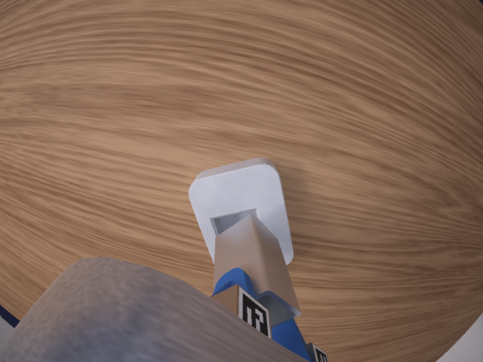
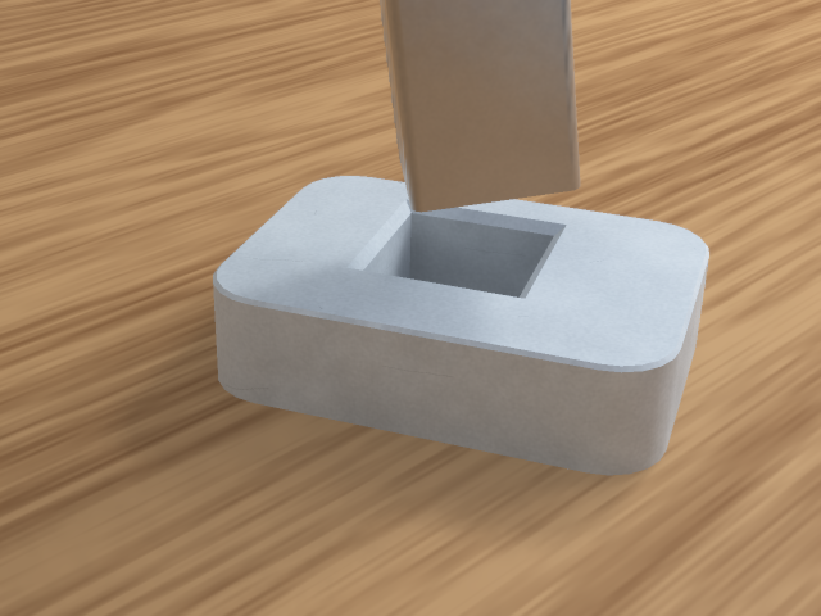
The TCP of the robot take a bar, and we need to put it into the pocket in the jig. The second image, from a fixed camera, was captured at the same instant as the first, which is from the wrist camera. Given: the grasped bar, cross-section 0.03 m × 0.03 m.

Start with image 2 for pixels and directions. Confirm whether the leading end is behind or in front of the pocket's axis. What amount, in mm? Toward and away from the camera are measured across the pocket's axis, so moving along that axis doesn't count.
In front, 8.1 mm
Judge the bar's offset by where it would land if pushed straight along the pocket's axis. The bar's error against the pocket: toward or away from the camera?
Toward
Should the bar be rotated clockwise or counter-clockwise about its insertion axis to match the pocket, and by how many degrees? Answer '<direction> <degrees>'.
clockwise 24
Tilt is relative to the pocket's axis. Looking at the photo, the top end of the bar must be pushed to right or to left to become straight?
right
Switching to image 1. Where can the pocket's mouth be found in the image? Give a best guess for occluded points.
(239, 233)
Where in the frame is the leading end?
(247, 240)
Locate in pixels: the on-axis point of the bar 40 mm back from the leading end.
(254, 290)
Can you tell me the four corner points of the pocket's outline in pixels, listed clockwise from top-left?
(213, 220), (255, 210), (264, 246), (224, 254)
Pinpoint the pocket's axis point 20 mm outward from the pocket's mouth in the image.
(239, 250)
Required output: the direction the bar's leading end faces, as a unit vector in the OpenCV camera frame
[-0.07, -0.41, 0.91]
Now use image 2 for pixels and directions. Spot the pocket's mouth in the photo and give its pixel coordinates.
(460, 245)
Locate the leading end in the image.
(485, 169)
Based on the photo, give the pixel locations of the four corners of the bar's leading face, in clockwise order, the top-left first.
(397, 151), (550, 129), (583, 189), (412, 213)
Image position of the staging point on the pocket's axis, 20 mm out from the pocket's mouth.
(465, 149)
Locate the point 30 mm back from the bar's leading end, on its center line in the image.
(470, 8)
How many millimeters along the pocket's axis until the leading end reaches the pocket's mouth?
19.5 mm
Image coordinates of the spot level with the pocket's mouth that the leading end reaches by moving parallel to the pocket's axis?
(480, 264)
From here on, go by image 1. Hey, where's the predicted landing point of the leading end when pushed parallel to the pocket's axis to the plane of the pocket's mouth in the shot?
(246, 225)
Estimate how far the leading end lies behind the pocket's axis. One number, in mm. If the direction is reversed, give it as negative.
-7.3
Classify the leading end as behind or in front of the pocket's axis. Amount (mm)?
In front, 7.3 mm
